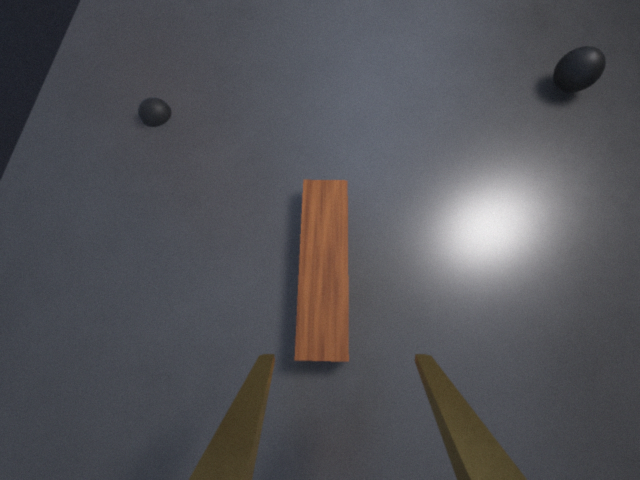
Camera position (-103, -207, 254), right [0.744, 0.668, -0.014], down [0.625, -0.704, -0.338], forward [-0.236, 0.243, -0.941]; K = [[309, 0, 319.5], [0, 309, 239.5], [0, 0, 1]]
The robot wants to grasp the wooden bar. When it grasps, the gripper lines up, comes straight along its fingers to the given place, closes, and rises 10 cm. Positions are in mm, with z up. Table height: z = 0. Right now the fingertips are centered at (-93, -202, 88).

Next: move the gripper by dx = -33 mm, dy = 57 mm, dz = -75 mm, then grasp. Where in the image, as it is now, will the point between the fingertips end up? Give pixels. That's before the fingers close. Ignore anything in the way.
(354, 269)

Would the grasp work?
No

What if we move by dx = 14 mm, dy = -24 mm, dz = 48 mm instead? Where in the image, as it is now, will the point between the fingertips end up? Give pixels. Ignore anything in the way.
(338, 448)

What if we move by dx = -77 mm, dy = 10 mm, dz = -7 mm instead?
(254, 250)

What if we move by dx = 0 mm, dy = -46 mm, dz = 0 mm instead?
(280, 435)

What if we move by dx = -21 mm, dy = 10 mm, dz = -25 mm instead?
(326, 317)
